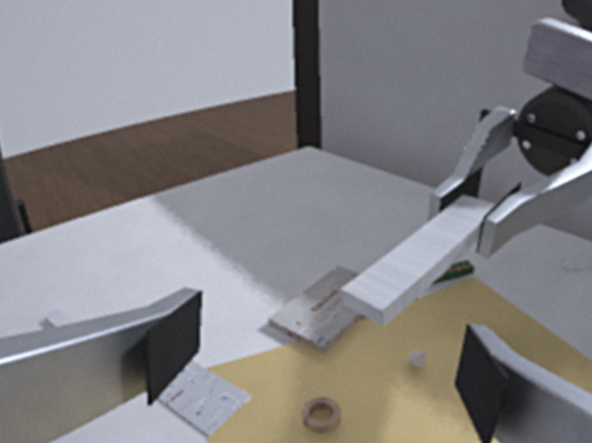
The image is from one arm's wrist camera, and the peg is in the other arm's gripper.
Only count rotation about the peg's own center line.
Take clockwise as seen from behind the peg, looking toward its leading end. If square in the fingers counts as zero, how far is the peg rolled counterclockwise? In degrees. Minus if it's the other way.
-10
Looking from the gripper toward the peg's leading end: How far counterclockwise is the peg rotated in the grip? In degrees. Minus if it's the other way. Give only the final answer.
-10
